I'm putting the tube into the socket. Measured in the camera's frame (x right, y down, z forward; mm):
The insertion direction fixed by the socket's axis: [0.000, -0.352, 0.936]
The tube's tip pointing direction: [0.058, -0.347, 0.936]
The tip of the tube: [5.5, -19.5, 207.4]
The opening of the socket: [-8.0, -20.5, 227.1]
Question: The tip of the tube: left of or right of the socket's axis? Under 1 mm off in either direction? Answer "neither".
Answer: right
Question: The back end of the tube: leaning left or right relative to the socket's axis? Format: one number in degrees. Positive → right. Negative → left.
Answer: -3
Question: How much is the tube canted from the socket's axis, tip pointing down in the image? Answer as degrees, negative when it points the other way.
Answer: 0
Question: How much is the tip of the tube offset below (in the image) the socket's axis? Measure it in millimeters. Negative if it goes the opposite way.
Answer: -6.0
